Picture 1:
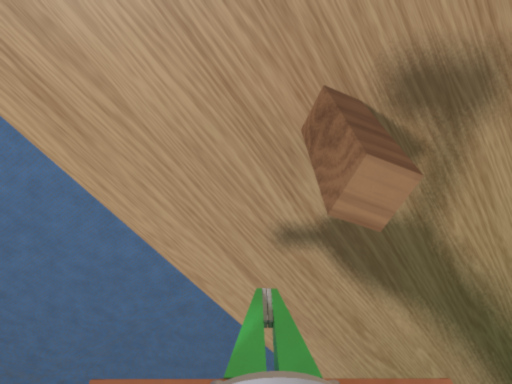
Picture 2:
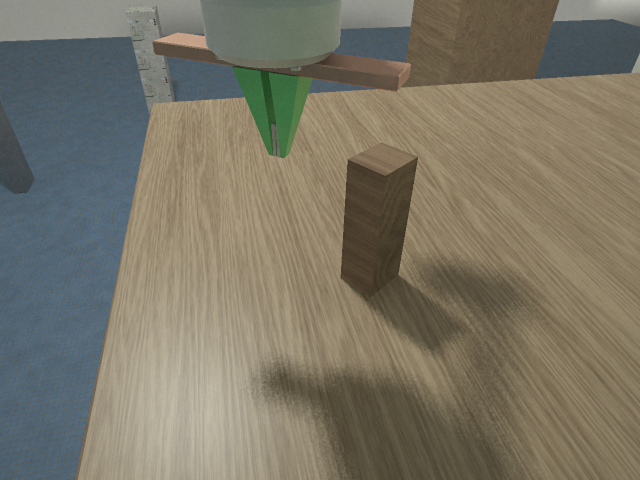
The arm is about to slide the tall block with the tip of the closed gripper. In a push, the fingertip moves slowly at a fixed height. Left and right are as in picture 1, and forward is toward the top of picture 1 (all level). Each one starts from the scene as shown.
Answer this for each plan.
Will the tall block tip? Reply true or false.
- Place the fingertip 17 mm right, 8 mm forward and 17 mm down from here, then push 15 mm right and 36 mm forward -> true
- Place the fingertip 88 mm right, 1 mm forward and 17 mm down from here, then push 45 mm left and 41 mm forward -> true
